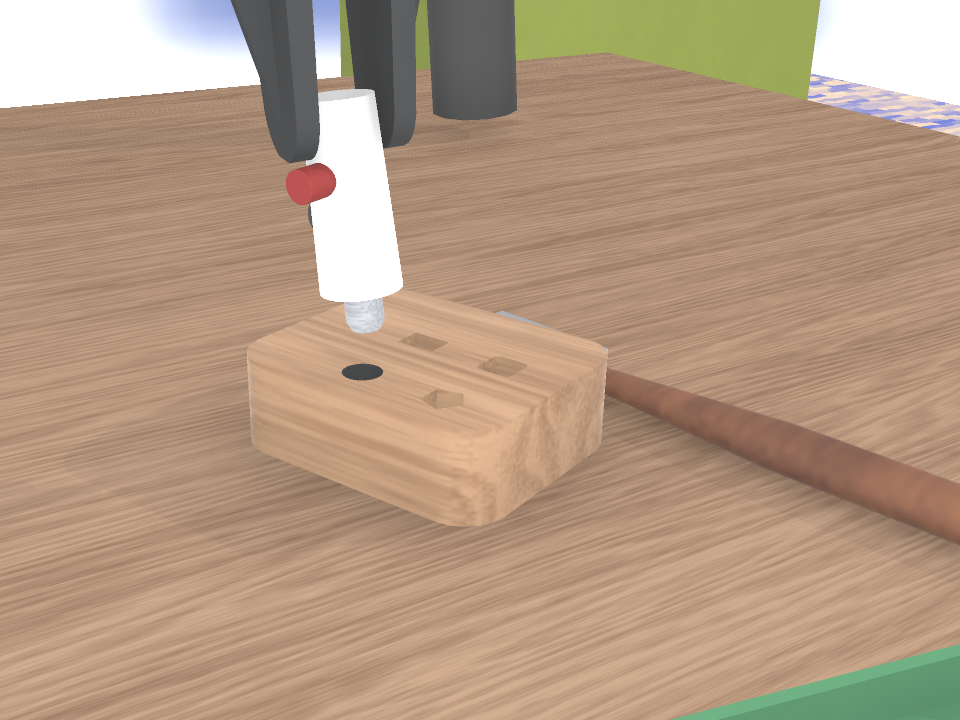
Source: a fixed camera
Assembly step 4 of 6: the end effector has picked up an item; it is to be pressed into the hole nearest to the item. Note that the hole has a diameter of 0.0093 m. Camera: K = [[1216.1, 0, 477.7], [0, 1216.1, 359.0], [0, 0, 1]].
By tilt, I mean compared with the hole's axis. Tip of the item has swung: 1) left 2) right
2

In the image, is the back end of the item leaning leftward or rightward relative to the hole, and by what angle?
Leftward, 6°

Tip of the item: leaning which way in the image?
Right

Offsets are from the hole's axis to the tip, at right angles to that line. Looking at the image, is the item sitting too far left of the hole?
No

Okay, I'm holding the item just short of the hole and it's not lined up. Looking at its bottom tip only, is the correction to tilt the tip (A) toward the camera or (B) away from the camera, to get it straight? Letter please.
B
